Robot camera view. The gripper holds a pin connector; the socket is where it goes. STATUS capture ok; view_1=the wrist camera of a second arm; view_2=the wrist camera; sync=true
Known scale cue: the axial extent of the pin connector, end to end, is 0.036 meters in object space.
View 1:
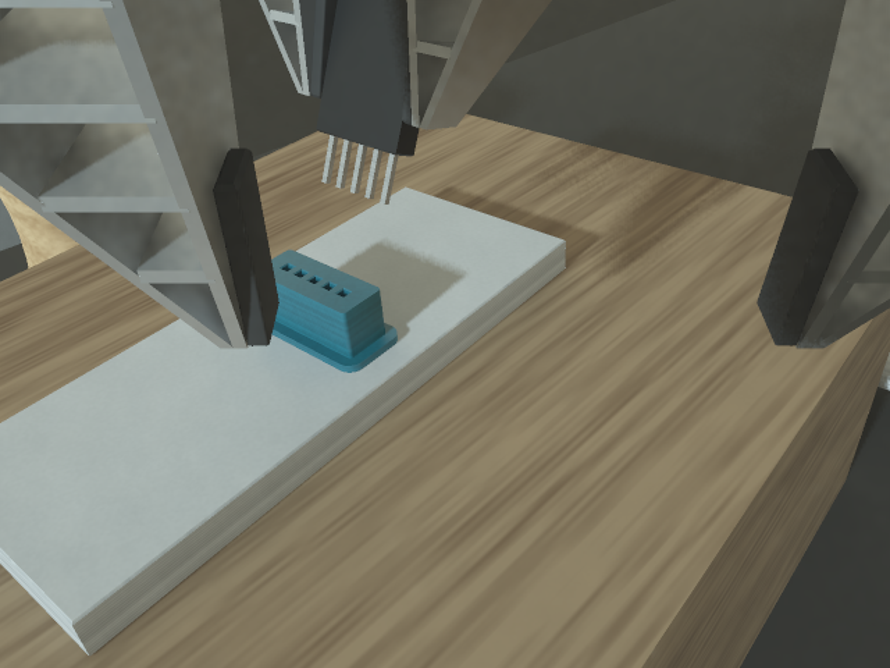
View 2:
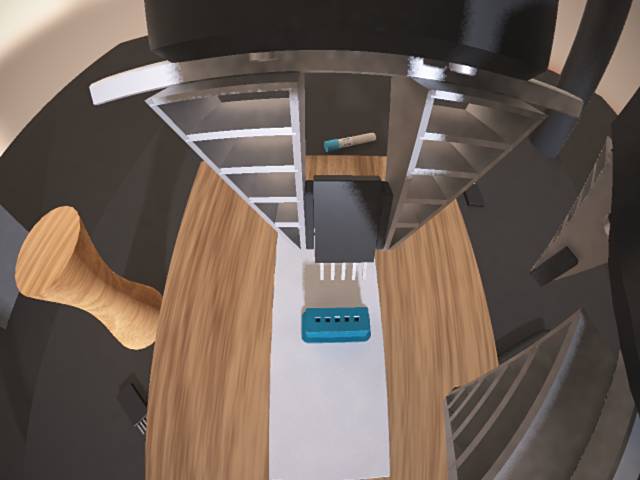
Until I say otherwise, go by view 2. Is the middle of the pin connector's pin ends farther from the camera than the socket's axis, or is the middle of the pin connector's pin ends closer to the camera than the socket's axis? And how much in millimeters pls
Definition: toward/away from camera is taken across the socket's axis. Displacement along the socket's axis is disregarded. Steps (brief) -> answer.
View 2: bottom at (342, 279), socket at (337, 319)
View 1: bottom at (354, 192), socket at (314, 279)
Let g be the gap along the axis, d the offset away from view 2's camera, and s the offset to the right in view 2
s ≈ -0.8 mm
In view 2 it looks 13.6 mm out along the axis: 0.29 g + 0.96 d + 0.01 s = 13.6
In view 1 it looks 13.2 mm out along the axis: 0.85 g + 0.22 d - 0.48 s = 13.2
Solving: g = 12.4 mm, d = 10.4 mm
=> Farther, 10.4 mm

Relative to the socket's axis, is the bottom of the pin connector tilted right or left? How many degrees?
Right, 5°

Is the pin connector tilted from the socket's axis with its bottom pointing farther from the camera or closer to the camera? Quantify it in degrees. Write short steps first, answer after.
If it were straight, the pin connector would be seen about 25° from end-on
It's seen about 50° from end-on
Its top leans 50 - 25 = 25° farther from the camera, so its bottom points closer to the camera
=> Closer, 25°
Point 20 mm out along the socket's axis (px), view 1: (295, 172)
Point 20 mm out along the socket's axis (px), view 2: (341, 300)
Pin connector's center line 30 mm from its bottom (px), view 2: (347, 196)
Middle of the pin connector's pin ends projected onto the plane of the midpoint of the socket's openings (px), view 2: (340, 292)
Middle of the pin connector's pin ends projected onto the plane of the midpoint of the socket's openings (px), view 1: (363, 255)

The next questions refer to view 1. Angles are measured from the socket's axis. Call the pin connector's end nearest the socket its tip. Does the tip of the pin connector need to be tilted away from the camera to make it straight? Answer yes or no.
yes

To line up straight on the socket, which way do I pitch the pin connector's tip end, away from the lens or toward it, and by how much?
Away from the lens, 17°
